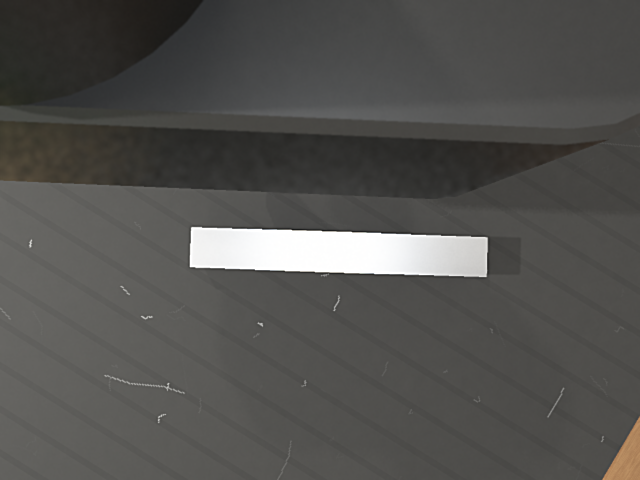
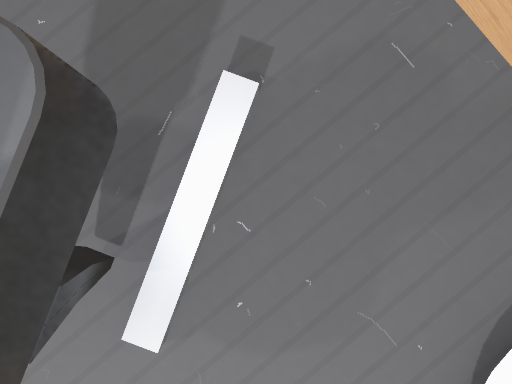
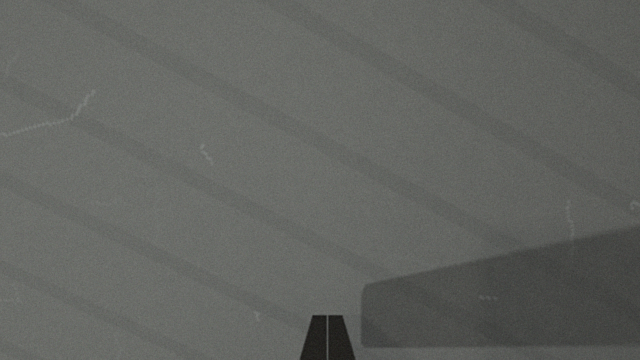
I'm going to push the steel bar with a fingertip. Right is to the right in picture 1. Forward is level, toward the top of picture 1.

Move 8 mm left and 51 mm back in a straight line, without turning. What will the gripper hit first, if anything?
The steel bar
